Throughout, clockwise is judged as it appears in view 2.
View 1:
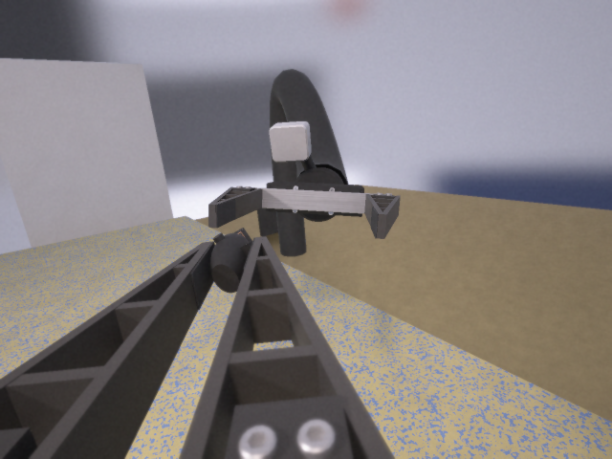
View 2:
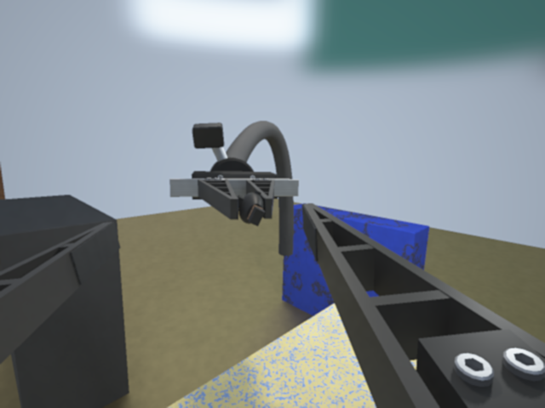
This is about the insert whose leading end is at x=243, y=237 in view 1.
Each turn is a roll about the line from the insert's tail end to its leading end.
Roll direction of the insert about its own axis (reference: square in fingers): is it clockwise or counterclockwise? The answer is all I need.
clockwise
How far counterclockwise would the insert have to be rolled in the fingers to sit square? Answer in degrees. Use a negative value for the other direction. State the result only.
+25
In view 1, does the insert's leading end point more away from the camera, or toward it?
away
